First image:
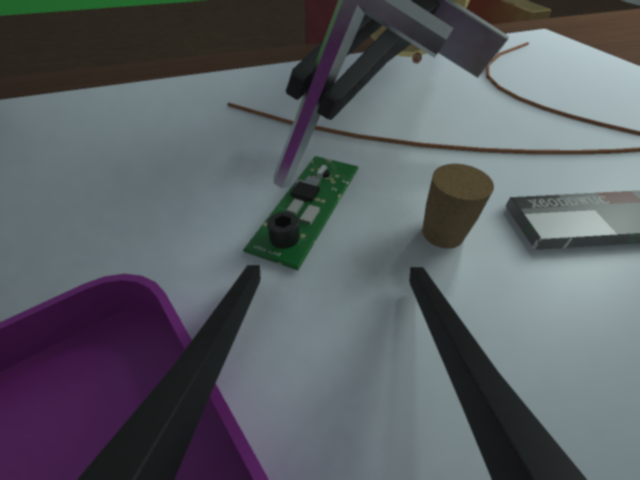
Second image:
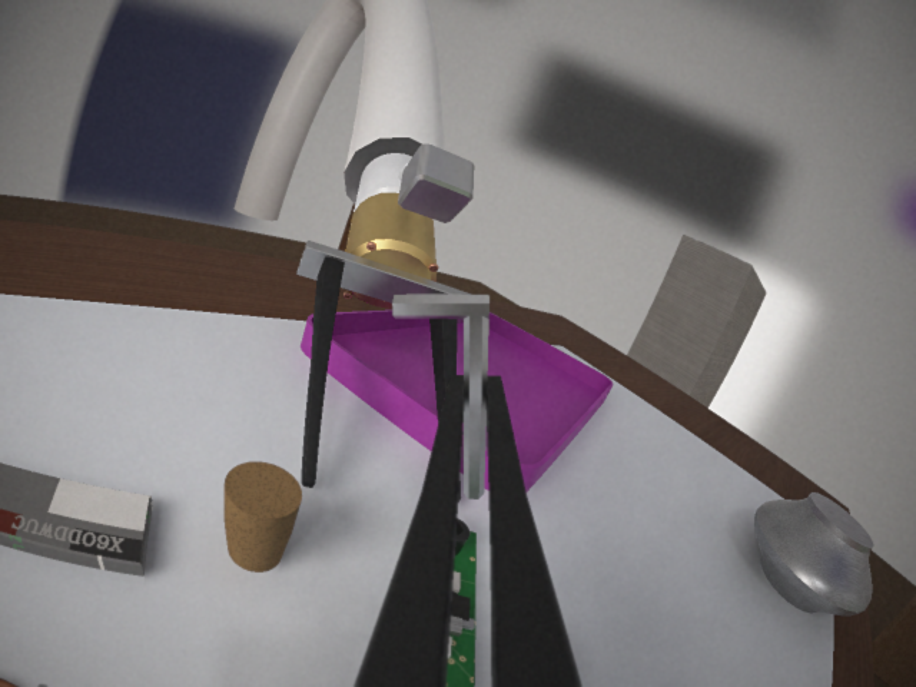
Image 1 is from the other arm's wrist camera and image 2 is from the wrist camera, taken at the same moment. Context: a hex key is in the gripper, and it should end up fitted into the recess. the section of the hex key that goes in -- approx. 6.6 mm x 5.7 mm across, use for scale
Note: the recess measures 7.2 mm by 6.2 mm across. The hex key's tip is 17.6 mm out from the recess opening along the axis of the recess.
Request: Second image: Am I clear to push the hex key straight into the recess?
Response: Not yet. Tilt the hex key's upper end 20° to the right and 8° further from the camera, pivoting on its leading end. Move the hex key 1.5 mm further from the camera. Then push it straight in.
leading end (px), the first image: (281, 182)
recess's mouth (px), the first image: (282, 221)
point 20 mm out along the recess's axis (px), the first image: (278, 179)
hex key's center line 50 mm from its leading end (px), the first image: (337, 41)
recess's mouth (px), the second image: (454, 527)
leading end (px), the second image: (473, 494)
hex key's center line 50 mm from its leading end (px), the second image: (475, 347)
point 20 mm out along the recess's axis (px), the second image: (476, 486)
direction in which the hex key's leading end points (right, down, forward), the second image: [0.01, 0.94, 0.33]
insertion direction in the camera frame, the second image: [-0.37, 0.88, 0.30]
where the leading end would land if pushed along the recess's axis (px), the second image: (453, 530)
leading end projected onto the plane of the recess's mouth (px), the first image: (284, 219)
